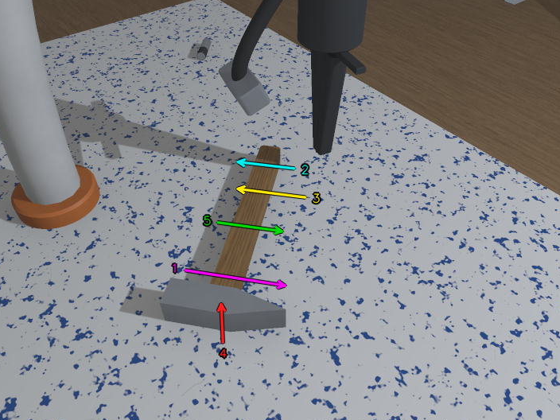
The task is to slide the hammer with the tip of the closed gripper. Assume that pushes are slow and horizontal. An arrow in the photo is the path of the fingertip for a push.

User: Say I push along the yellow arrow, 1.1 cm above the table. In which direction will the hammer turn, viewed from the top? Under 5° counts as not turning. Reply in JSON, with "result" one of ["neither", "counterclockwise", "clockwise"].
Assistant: {"result": "counterclockwise"}
